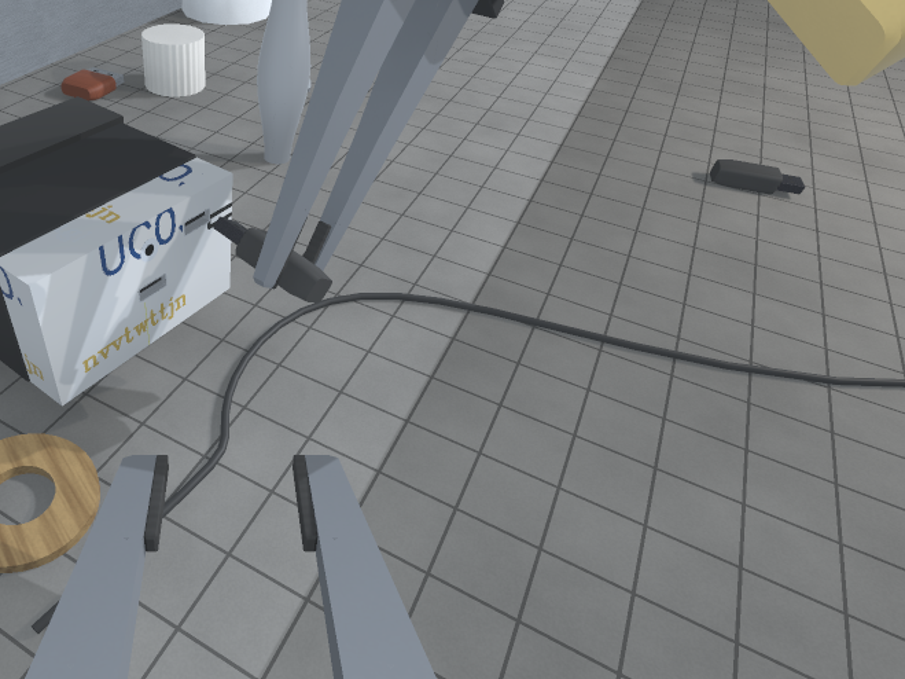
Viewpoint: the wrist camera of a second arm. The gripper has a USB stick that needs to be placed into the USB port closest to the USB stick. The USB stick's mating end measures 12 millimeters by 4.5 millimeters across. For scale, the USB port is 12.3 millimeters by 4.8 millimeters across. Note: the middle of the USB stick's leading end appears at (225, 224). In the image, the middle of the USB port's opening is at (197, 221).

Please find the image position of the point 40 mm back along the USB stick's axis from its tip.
(316, 288)
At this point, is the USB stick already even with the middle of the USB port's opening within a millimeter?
no
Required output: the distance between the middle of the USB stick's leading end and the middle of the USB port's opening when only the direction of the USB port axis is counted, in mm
9 mm
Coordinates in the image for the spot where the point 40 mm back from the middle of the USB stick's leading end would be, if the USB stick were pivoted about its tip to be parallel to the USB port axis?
(322, 272)
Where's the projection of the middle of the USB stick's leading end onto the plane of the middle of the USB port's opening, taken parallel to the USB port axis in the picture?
(205, 215)
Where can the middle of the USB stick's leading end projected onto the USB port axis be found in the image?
(216, 231)
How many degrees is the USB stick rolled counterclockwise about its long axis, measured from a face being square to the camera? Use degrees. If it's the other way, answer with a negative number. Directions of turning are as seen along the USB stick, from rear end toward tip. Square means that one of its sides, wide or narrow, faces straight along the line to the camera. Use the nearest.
+9
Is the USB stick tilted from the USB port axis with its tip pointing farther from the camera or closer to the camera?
closer
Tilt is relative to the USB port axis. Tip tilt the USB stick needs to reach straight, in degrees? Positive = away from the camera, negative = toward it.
+3°
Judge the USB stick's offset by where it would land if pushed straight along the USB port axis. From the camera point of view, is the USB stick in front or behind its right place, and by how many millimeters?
Behind, 3 mm
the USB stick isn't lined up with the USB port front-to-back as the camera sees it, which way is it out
back, away from the camera
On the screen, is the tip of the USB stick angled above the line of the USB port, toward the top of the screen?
Yes
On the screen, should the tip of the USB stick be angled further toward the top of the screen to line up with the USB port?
No
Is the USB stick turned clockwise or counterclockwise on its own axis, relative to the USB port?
clockwise
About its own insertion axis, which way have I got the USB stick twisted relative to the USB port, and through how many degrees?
Clockwise, through 35 degrees.
